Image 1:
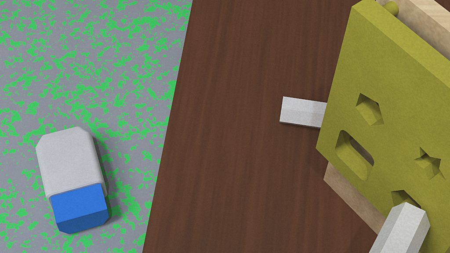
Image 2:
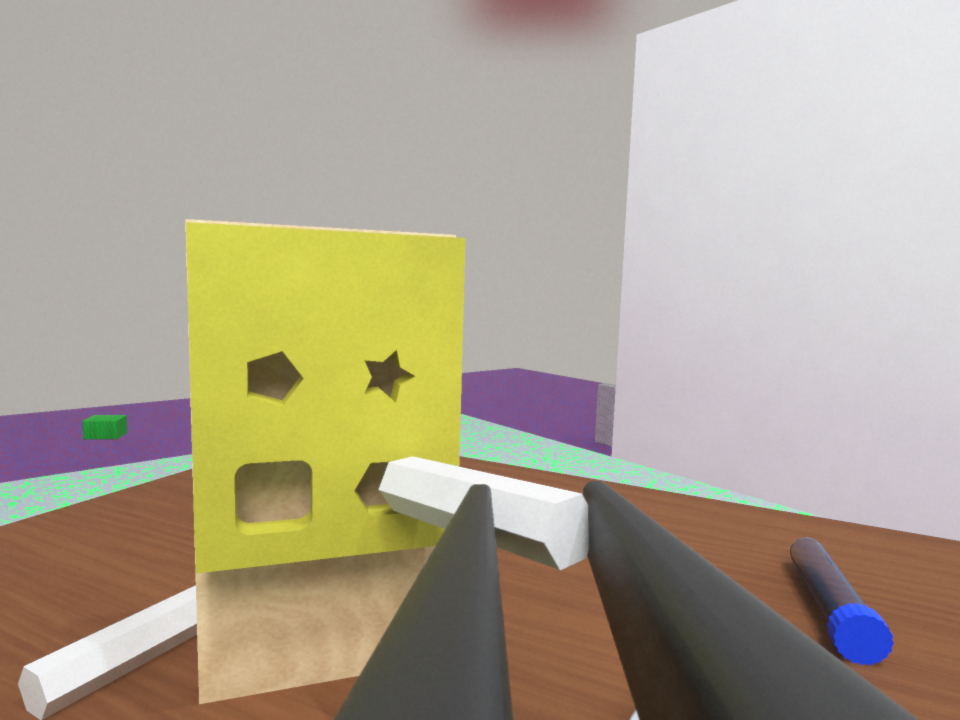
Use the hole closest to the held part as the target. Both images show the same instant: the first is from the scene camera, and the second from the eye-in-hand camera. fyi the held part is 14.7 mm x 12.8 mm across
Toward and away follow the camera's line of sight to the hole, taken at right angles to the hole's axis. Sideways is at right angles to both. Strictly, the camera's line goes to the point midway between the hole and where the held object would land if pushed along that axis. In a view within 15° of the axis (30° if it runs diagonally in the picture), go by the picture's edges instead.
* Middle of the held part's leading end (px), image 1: (411, 216)
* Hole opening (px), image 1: (407, 207)
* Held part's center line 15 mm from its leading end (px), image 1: (396, 246)
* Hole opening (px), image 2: (386, 488)
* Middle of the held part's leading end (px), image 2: (402, 483)
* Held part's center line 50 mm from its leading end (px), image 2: (537, 521)
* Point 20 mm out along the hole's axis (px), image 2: (401, 515)
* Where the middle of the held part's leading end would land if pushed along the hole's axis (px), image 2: (400, 479)
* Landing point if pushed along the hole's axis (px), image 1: (416, 212)
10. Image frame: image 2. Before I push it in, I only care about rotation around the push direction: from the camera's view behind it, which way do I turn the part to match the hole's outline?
Clockwise
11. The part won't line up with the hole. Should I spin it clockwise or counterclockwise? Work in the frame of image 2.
Spin it 4° clockwise.
